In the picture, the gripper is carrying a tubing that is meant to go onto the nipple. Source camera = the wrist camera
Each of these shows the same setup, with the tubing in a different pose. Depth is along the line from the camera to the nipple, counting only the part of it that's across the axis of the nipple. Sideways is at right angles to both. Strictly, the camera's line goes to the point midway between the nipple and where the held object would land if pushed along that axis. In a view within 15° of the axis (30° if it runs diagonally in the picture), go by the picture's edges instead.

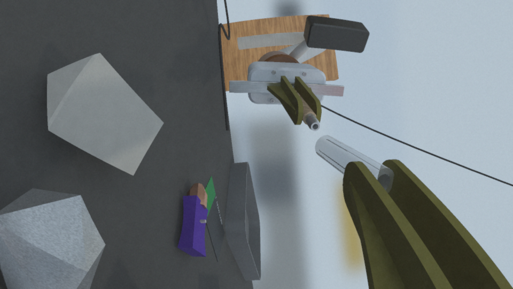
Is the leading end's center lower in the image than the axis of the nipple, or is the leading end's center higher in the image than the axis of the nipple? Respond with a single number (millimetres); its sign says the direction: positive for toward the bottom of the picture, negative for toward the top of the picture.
1.1
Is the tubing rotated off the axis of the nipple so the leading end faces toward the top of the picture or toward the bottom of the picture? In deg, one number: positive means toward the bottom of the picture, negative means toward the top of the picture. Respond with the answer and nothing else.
11
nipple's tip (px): (315, 126)

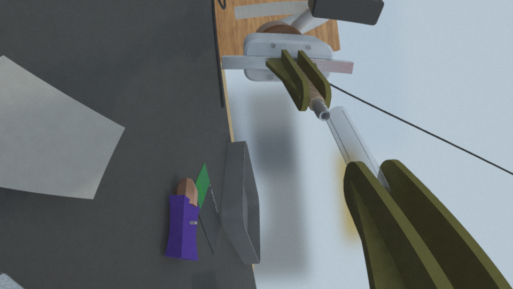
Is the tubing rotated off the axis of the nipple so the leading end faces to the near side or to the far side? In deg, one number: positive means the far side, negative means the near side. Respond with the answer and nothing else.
-10
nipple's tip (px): (324, 116)
